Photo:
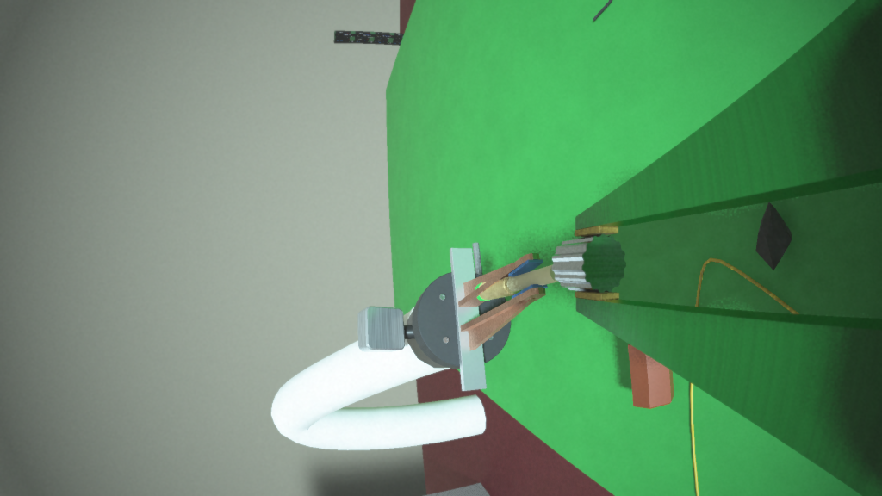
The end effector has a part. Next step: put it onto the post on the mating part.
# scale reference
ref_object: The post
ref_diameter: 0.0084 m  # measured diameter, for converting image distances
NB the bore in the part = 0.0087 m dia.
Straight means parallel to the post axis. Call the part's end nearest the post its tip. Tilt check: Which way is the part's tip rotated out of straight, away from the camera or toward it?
The tip is rotated 5° away from the camera.

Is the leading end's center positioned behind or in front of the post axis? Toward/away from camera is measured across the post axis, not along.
in front

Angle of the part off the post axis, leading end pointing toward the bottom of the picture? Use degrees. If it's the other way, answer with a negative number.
-8

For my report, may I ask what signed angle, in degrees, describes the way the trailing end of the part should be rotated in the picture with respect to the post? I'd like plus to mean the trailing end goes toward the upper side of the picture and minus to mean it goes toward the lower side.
+8°
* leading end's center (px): (573, 264)
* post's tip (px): (557, 272)
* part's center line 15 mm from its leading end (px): (596, 263)
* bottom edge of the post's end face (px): (559, 281)
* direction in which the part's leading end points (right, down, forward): [-0.20, 0.05, 0.98]

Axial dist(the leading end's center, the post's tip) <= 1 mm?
no
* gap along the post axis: 26.1 mm
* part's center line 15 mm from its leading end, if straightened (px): (598, 256)
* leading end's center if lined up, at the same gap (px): (593, 262)
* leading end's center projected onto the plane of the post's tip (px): (539, 274)
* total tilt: 10°
